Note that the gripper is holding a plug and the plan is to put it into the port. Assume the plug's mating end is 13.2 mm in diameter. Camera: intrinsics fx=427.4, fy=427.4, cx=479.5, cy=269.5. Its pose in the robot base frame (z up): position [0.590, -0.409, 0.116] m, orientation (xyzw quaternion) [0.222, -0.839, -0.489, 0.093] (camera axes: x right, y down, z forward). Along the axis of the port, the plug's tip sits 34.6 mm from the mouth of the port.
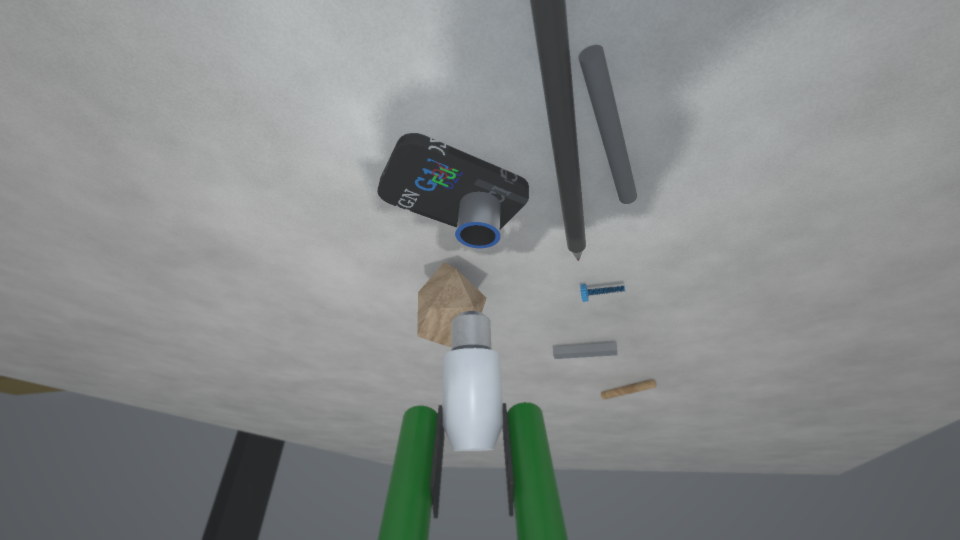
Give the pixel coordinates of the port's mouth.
(477, 235)
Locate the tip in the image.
(470, 315)
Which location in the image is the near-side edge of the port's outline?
(478, 225)
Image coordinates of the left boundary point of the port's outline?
(460, 234)
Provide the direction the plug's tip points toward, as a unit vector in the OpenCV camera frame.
[-0.03, -0.90, 0.44]
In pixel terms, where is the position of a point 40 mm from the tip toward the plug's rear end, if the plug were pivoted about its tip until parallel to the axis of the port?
(461, 439)
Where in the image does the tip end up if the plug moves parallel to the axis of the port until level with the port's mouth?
(477, 233)
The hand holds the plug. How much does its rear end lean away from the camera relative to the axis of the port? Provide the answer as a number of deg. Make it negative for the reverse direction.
4
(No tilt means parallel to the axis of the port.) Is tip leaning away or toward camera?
toward
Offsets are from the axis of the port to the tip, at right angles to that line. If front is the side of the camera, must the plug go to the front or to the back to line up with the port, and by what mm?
To the back, 1.5 mm.
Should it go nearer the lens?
No
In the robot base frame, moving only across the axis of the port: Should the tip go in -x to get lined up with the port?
yes
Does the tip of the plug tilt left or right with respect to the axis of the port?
left
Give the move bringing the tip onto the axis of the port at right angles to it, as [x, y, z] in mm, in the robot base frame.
[-0.8, 1.3, 0.0]
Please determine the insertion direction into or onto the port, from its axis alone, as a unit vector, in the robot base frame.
[0.00, 0.00, -1.00]
